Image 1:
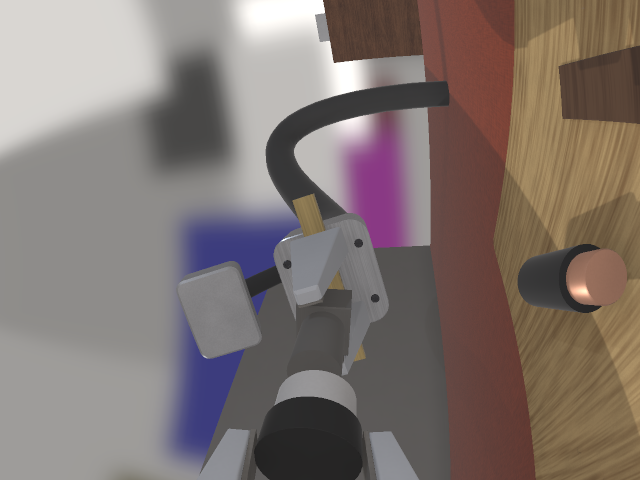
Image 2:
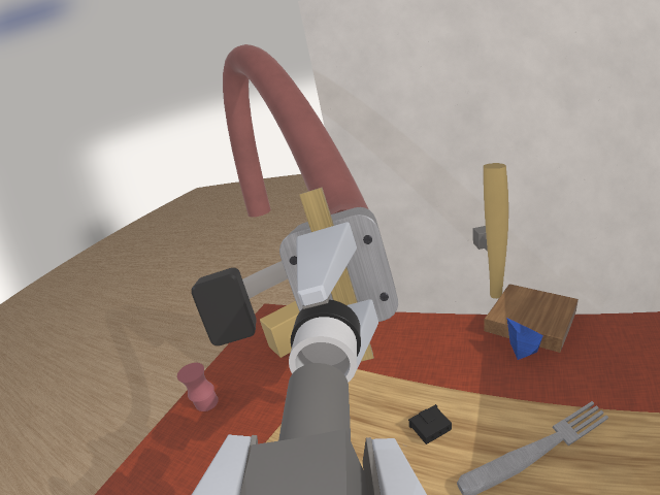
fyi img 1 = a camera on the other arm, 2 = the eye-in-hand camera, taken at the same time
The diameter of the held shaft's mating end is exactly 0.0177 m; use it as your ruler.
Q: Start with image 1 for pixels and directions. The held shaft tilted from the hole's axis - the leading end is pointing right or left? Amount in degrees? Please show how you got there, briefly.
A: Leading end at [313, 373]
50 mm back along its center line: [326, 311]
If it were straight, that would be at [325, 306]
The difference has a component of 2.3 px right
At about 2.25 px/mm, that's 2.3 / 2.25 = 1.0 mm
Its back end leans asin(1.0 / 50) = 1° that way, so its leading end points left
Answer: left, 1 degree
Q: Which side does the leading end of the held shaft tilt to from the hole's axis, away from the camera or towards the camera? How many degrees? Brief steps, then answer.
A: Leading end at [313, 373]
50 mm back along its center line: [326, 311]
If it were straight, that would be at [325, 306]
The difference has a component of 4.3 px away from the camera
At about 2.0 px/mm, that's 4.3 / 2.0 = 2.2 mm
Its back end leans asin(2.2 / 50) = 3° that way, so its leading end points towards the camera
Answer: towards, 3 degrees
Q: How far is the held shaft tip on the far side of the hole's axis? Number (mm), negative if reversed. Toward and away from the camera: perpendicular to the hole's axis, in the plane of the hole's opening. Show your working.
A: Image 1: leading end at [313, 373], hole at [316, 401]
Image 2: leading end at [318, 386], hole at [322, 365]
Let g be the gap along the axis, d the offset away from image 1's camera, and s the offset to the right in image 1
s ≈ -2.1 mm
In image 1 it looks 8.9 mm out along the axis: 0.66 g - 0.75 d - 0.01 s = 8.9
In image 2 it looks -0.3 mm across the axis (right is positive): 0.87 d + 0.5 s = -0.3
Solving: g = 14.4 mm, d = 0.9 mm
Answer: +0.9
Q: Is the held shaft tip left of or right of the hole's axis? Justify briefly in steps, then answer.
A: Leading end at [313, 373], hole at [316, 401]
Gap along the axis ≈ 14.5 mm
Pushed straight in, it lands at [309, 402]
Its miss has a component of 7.5 px left
Scale that way ≈ 3.5 px/mm
Offset = 7.5 / 3.5 = 2.1 mm
Answer: left
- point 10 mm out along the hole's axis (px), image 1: [319, 380]
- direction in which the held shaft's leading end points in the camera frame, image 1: [-0.11, 0.21, -0.97]
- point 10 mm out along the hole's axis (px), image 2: [319, 383]
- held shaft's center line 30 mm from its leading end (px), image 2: [313, 465]
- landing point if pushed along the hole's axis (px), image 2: [322, 359]
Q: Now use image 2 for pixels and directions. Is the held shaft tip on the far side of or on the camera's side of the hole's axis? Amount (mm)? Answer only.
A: camera's side, 2.3 mm
